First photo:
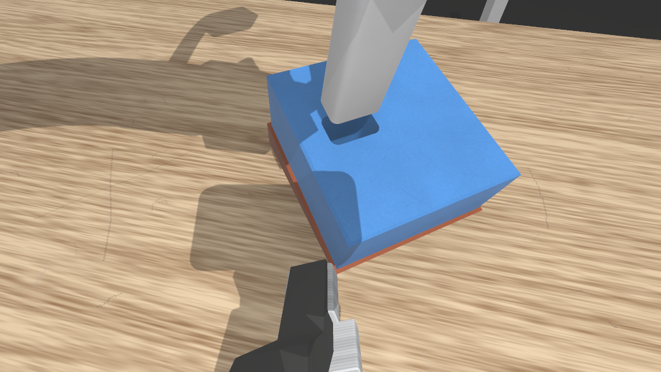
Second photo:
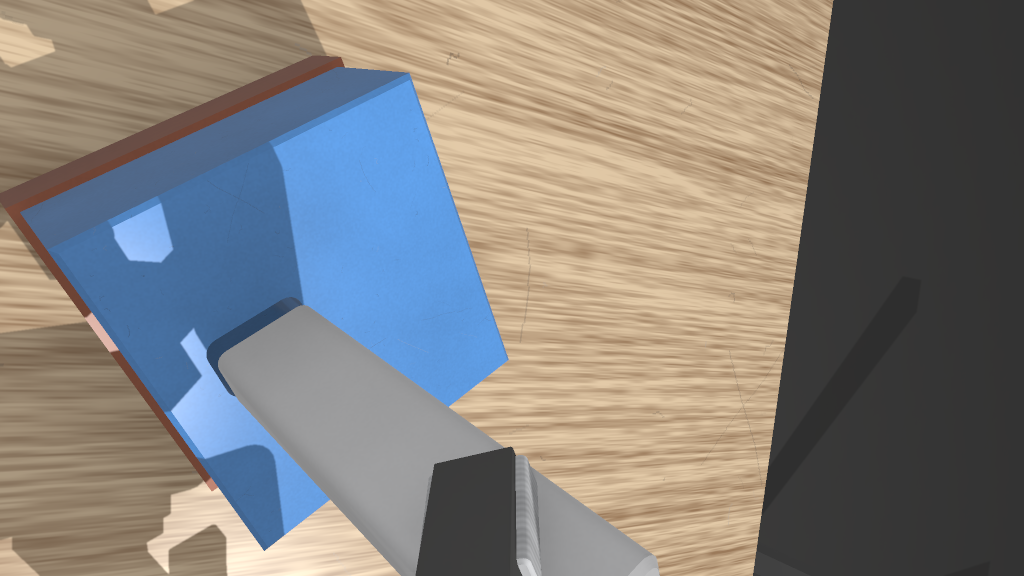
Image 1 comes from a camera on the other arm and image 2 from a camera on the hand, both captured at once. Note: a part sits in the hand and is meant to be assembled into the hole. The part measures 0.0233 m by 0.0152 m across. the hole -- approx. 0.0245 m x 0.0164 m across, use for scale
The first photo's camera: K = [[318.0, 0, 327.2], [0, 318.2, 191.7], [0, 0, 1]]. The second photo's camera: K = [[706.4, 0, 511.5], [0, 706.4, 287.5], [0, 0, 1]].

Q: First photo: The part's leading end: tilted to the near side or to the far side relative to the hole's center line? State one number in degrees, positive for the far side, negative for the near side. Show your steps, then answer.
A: Leading end at [349, 105]
30 mm back along its center line: [366, 50]
If it were straight, that would be at [363, 47]
The difference has a component of 3.0 px to the near side
At about 1.98 px/mm, that's 3.0 / 1.98 = 1.5 mm
Its back end leans asin(1.5 / 30) = 3° that way, so its leading end points to the far side
Answer: 3

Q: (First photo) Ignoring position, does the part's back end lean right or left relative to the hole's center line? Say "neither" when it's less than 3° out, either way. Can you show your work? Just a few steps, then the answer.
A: Leading end at [349, 105]
30 mm back along its center line: [366, 50]
If it were straight, that would be at [363, 47]
The difference has a component of 3.7 px right
At about 2.88 px/mm, that's 3.7 / 2.88 = 1.3 mm
Its back end leans asin(1.3 / 30) = 2° that way, so its leading end points left
Answer: neither

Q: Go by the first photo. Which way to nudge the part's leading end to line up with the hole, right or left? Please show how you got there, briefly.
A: Leading end at [349, 105], hole at [350, 124]
Gap along the axis ≈ 10.0 mm
Pushed straight in, it lands at [346, 120]
Its miss has a component of 4.9 px left
Scale that way ≈ 2.18 px/mm
Offset = 4.9 / 2.18 = 2.2 mm
Answer: Right

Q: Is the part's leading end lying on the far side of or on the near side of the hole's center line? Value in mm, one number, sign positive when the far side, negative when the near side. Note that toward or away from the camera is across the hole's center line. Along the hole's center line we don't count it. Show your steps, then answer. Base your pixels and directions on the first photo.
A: The first photo: leading end at [349, 105], hole at [350, 124]
The second photo: leading end at [274, 352], hole at [265, 346]
Let g be the gap along the axis, d the offset away from the first photo's camera, and s the offset to the right in the first photo
s ≈ -2.2 mm
In the first photo it looks 7.8 mm out along the axis: 0.63 g + 0.78 d + 0.01 s = 7.8
In the second photo it looks 2.4 mm out along the axis: 0.49 g - 0.52 d + 0.7 s = 2.4
Solving: g = 10.1 mm, d = 1.9 mm
Answer: 1.9

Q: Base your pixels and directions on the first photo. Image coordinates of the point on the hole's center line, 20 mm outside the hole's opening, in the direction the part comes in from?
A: [358, 93]

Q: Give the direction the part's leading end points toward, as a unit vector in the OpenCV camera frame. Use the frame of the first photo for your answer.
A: [-0.12, 0.38, 0.92]

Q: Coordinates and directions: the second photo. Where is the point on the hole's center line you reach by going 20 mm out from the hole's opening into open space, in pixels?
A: [300, 376]

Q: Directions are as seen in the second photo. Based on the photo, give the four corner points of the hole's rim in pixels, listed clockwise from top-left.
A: [200, 349], [295, 291], [322, 344], [234, 402]

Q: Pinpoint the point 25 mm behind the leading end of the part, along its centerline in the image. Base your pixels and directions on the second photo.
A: [327, 400]

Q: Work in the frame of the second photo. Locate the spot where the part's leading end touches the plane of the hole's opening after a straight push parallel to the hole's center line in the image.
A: [257, 338]

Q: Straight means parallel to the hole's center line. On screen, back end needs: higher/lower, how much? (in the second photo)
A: Higher, 3°

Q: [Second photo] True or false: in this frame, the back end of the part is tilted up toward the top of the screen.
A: False
